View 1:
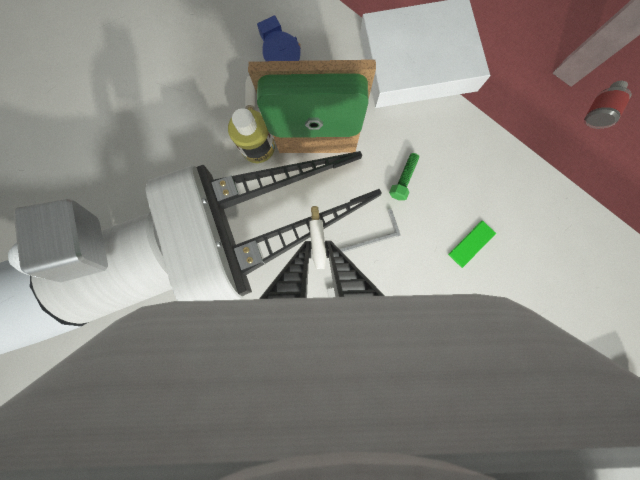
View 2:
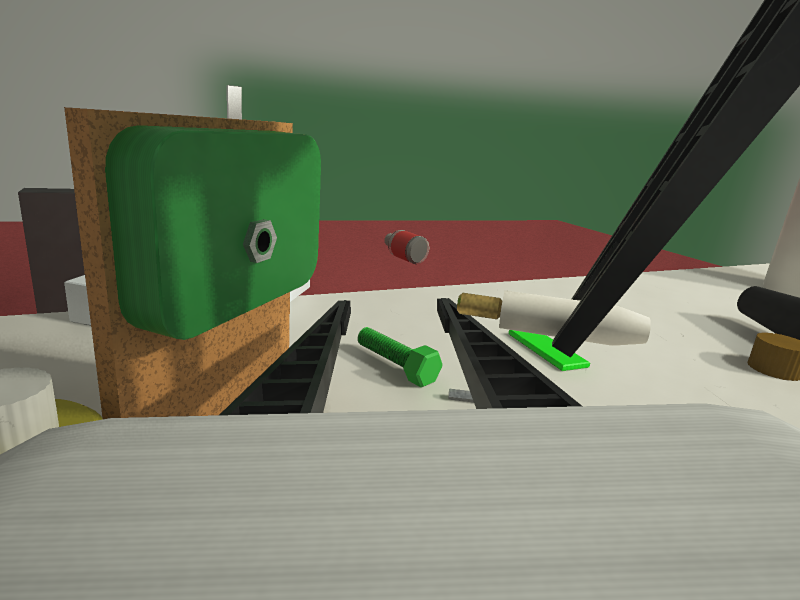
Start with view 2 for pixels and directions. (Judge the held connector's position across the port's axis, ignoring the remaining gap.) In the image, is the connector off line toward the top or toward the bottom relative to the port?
Toward the bottom

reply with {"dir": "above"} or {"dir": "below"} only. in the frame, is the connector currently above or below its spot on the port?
{"dir": "below"}

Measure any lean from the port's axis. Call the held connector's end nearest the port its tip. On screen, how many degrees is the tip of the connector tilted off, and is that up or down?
3.0°, down

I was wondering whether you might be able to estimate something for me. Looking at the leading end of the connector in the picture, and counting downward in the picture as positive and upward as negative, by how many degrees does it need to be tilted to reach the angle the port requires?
-3.0°

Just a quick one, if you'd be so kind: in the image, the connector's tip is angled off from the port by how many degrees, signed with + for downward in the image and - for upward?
+3.0°

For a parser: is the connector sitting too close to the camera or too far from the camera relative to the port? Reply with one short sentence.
It is too far from the camera.

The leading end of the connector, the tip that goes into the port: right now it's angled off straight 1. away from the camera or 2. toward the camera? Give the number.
2

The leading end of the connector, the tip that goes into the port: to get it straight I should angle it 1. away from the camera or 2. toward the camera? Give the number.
1

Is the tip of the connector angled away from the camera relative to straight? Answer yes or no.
no
